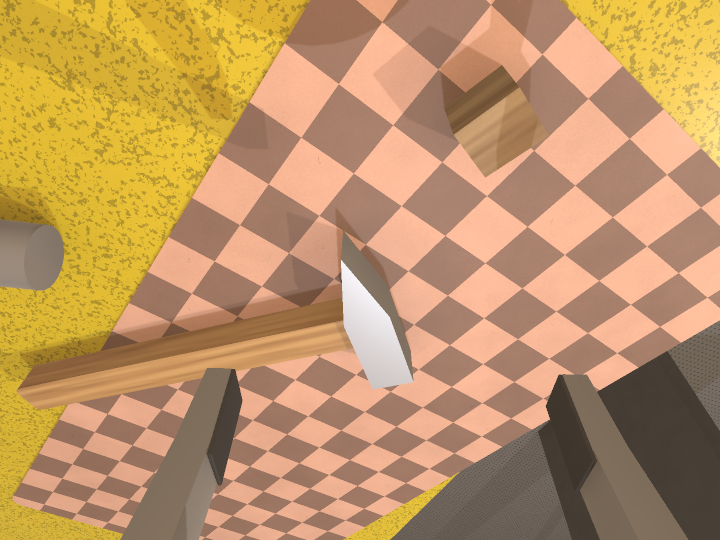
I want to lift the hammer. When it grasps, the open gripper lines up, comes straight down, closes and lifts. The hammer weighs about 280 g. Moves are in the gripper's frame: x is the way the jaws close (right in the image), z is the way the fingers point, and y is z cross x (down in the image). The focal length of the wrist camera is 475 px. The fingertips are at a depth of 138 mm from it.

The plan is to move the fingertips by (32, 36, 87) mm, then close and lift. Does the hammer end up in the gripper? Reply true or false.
false

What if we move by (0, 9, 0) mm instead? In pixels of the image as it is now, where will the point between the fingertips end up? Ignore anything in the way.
(393, 406)

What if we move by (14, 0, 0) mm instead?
(441, 388)

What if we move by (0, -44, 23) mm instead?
(401, 217)
